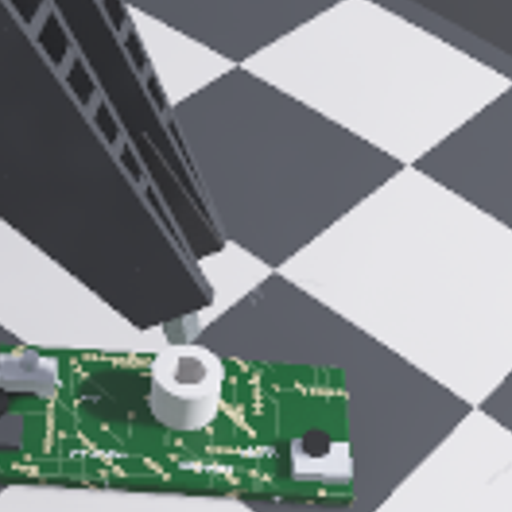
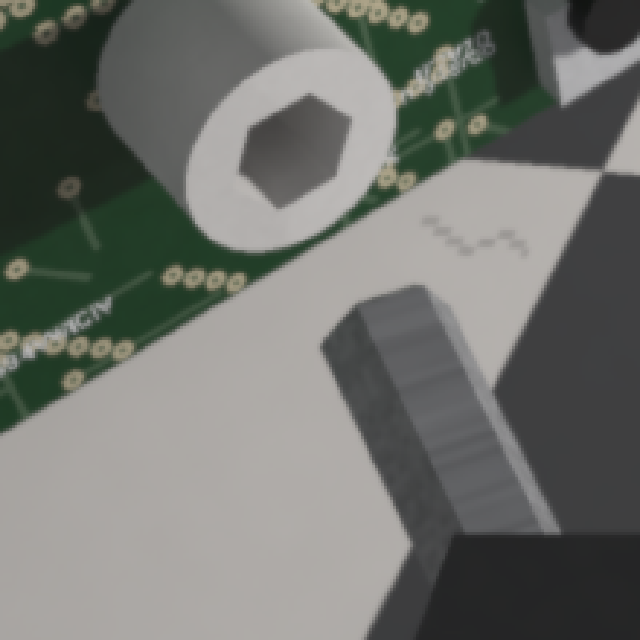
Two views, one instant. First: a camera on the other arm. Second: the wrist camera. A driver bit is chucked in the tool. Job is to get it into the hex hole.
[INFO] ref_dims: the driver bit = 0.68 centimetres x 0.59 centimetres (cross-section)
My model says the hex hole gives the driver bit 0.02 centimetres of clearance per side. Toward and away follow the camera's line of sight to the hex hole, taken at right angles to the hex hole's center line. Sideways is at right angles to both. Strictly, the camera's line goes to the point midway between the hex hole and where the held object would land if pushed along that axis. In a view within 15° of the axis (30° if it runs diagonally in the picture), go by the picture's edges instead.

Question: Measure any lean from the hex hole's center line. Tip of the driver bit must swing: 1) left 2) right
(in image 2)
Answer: 1
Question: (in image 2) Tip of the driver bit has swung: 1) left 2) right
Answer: 2
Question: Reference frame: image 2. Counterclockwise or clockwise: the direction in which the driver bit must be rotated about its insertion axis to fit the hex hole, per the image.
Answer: counterclockwise
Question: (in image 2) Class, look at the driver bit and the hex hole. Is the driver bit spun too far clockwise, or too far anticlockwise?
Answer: clockwise
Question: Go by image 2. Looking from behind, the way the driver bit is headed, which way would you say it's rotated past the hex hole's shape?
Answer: Clockwise.
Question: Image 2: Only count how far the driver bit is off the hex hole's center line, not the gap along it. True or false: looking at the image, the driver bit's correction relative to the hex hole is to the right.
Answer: True
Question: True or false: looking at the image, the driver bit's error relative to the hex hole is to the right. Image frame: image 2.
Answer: False
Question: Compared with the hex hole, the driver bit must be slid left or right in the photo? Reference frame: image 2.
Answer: Right
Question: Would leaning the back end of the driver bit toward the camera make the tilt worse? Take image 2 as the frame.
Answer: No
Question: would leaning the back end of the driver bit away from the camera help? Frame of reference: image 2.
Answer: no
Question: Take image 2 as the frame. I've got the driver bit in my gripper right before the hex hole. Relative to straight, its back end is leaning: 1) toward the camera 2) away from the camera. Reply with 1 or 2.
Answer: 2
